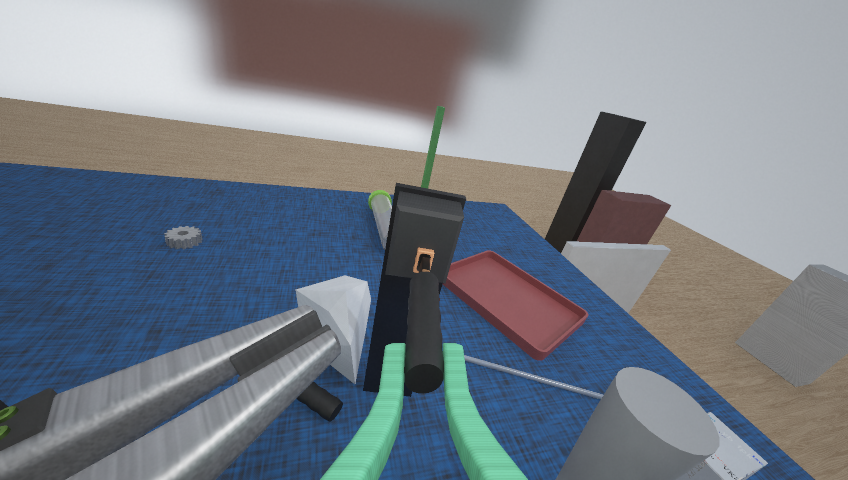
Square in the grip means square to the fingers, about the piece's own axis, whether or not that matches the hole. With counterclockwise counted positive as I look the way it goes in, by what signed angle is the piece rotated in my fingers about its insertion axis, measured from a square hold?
-15°
